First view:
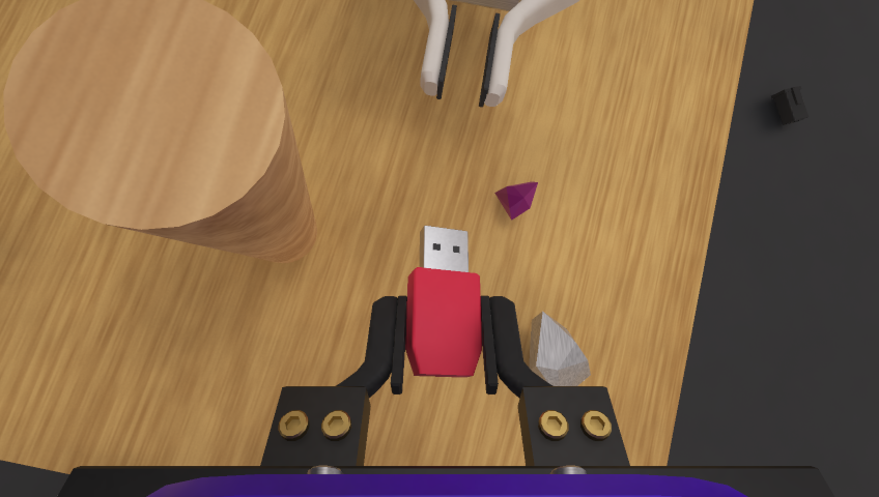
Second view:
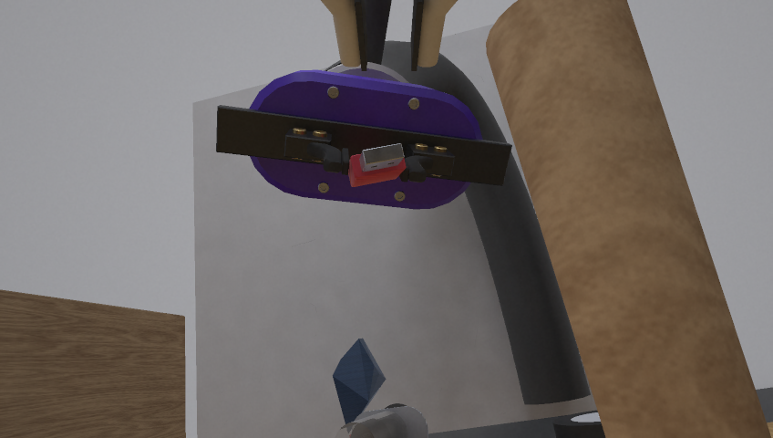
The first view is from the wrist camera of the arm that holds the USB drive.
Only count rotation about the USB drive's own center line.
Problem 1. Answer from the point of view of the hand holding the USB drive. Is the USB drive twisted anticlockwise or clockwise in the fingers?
Clockwise

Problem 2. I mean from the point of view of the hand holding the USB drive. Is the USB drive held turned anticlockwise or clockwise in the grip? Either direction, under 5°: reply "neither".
Clockwise

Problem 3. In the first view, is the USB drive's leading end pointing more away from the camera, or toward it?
Away
